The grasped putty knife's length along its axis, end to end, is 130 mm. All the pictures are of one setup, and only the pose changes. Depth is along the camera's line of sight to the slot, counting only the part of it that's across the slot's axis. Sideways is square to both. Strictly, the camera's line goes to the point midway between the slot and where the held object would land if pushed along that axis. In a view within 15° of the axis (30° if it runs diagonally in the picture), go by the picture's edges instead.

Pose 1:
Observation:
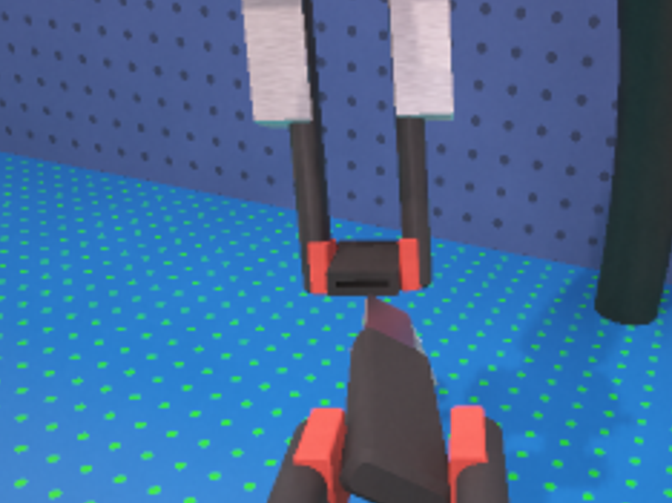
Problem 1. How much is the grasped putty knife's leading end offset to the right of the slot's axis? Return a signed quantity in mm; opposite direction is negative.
11
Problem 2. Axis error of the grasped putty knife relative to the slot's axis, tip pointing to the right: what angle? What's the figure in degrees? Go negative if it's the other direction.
-4
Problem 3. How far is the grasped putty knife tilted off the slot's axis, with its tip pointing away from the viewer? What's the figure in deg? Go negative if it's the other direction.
7
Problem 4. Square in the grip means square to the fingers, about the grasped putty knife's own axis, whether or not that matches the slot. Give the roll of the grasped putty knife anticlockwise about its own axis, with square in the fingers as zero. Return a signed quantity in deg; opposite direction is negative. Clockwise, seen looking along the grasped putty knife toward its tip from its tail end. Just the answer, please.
-31
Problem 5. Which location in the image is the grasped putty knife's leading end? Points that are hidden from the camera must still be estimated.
[388, 304]
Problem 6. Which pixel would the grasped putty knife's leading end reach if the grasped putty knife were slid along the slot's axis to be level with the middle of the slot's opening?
[388, 303]

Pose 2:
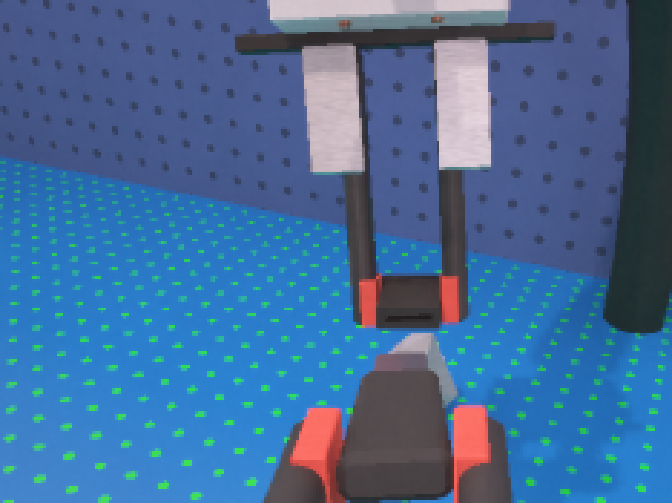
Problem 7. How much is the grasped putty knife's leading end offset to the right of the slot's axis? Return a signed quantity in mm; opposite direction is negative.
0
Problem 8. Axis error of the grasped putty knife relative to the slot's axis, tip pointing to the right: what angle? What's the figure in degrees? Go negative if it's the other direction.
-1
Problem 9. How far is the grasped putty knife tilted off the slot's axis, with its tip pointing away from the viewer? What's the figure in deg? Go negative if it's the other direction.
16
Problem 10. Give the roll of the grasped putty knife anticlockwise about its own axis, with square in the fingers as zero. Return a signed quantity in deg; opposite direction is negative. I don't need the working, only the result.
1
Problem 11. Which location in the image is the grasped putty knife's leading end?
[402, 353]
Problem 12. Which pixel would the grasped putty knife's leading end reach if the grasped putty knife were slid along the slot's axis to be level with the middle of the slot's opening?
[406, 325]

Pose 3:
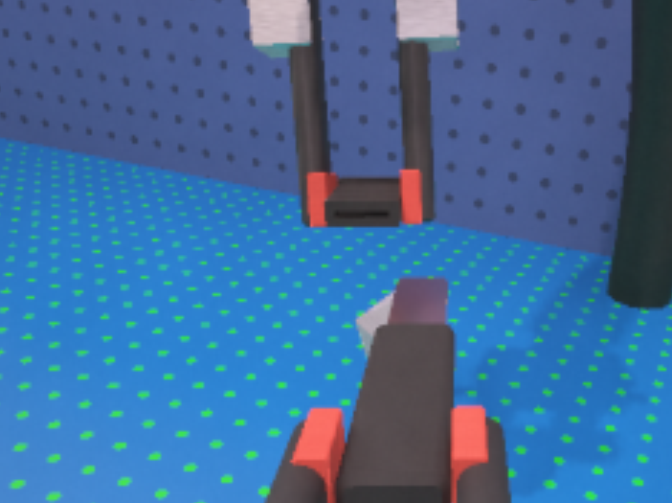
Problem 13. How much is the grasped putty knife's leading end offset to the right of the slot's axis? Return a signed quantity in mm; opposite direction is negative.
28
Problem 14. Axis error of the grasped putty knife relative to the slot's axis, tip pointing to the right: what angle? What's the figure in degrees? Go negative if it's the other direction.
-1
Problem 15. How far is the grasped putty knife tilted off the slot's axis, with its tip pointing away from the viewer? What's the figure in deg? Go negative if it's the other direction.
0
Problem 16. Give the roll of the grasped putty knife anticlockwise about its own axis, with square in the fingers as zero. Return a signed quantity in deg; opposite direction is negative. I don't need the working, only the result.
0
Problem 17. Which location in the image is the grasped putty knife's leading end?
[423, 278]
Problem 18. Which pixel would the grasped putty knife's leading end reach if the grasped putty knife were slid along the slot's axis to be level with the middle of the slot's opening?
[423, 277]

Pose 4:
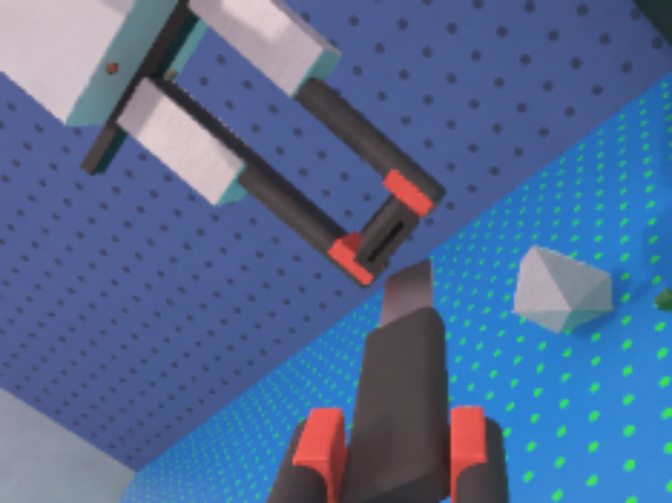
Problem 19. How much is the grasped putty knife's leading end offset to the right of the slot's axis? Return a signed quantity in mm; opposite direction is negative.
10
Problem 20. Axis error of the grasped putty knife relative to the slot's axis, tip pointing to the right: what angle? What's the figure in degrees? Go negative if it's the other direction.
-2
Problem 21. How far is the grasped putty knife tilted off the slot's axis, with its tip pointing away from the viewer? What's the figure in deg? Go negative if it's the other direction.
-1
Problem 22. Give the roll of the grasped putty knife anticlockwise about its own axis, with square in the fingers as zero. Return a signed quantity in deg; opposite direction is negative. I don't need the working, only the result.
26
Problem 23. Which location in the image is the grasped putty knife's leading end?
[409, 267]
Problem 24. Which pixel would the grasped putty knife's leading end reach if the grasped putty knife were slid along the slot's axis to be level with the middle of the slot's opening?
[409, 265]

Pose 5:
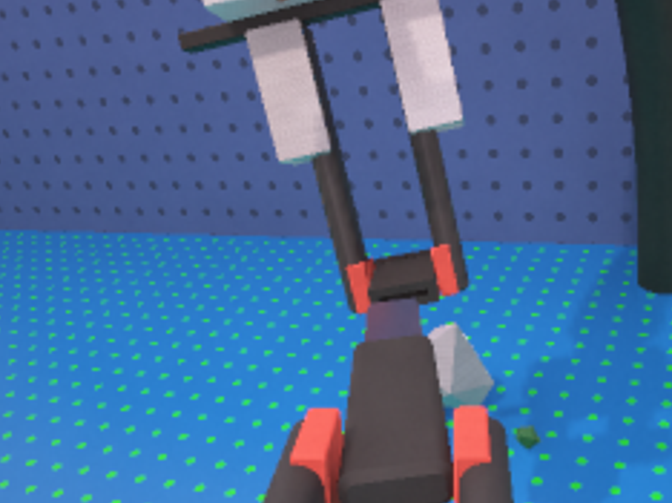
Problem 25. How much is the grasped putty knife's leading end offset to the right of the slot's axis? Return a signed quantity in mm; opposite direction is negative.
-3
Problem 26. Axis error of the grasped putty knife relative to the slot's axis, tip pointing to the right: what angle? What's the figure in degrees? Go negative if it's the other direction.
-4
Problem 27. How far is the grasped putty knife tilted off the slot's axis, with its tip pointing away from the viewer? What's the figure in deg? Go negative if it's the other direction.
5
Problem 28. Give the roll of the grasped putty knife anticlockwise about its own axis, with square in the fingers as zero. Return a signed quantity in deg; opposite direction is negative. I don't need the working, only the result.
5
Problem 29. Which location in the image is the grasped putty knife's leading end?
[392, 301]
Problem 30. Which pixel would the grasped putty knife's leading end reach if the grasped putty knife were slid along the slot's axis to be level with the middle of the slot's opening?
[395, 292]

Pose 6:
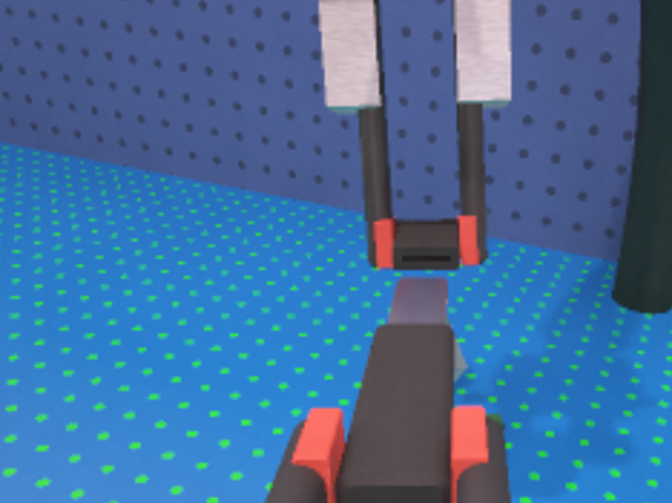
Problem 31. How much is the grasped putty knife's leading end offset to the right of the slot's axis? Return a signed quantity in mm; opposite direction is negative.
0
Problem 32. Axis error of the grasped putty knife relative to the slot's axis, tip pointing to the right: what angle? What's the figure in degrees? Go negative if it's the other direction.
0
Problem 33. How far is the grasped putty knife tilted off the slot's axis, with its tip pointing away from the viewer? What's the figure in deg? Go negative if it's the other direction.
0
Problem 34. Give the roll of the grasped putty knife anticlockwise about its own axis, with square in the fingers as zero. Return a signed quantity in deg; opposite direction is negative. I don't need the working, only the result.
0
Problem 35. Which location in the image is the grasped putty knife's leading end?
[423, 278]
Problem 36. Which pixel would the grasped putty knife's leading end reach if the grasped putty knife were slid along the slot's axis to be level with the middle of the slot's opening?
[425, 258]

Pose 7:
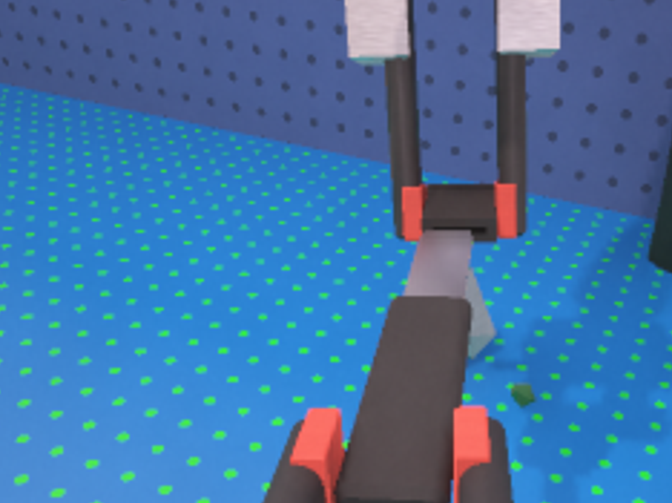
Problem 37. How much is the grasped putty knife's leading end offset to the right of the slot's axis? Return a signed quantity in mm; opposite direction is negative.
-4
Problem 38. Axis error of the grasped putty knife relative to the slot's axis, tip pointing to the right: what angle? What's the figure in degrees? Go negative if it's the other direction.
2
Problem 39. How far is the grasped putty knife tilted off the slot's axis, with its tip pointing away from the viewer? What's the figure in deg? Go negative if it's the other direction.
-5
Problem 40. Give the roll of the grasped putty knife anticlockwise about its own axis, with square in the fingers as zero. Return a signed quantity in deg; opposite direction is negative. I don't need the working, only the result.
0
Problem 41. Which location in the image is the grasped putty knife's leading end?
[447, 231]
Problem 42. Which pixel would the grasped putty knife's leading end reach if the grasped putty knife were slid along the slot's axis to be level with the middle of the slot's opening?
[447, 230]
